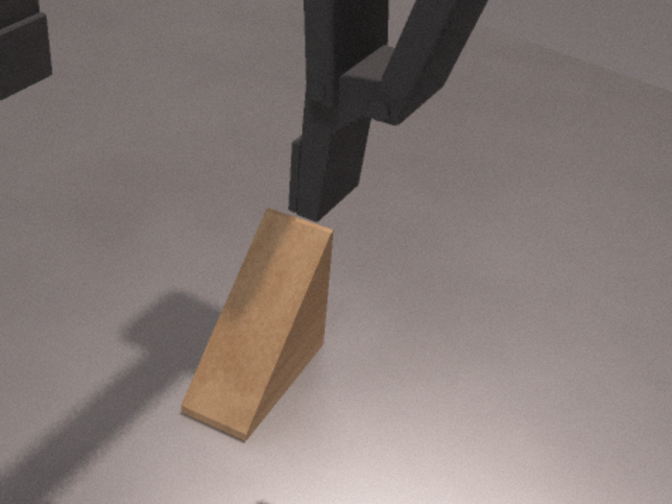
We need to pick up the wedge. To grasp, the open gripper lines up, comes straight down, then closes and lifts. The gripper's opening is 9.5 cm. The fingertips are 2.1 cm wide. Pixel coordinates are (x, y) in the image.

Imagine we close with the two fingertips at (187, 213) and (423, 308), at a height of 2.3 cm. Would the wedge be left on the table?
Yes.
